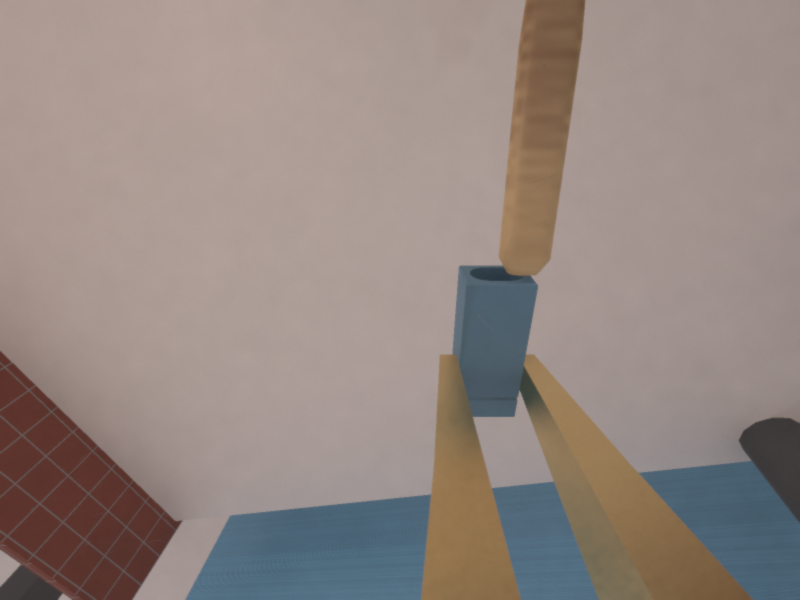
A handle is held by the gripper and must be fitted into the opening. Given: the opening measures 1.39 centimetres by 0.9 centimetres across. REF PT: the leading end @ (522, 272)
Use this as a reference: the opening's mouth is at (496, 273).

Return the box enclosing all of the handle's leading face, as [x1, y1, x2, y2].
[507, 270, 537, 275]

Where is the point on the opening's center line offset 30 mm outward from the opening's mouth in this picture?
(511, 151)

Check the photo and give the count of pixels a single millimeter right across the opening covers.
3.9

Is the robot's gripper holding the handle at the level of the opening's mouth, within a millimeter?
yes

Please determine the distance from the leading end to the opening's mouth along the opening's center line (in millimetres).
0.4 mm

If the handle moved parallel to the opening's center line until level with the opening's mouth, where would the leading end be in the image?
(521, 274)

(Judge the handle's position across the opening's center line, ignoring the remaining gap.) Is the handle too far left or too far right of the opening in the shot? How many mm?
Right, 6.4 mm

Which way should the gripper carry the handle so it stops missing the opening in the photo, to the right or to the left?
It should carry it to the left.

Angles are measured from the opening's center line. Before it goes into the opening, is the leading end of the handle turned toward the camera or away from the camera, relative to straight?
toward

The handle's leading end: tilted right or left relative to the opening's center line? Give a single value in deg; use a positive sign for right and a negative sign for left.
2

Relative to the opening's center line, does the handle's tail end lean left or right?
left

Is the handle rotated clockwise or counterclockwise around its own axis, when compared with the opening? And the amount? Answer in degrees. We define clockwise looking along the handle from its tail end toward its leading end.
clockwise, 7°
